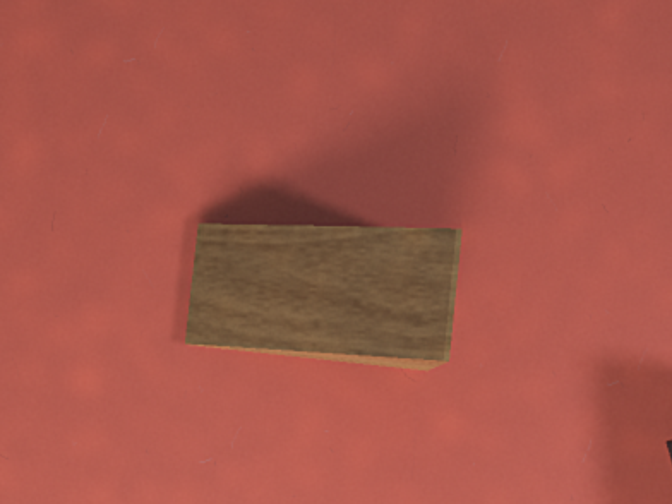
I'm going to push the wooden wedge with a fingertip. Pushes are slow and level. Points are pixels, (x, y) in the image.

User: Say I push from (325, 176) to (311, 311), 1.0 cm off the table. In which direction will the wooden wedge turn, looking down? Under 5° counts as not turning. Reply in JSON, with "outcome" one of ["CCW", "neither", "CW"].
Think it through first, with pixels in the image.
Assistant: In the image, it goes mostly down.
The center of mass is at (351, 296).
The push's line passes left of the center of mass.
Pushing down, left of the center of mass, turns it counterclockwise.
Answer: {"outcome": "CCW"}
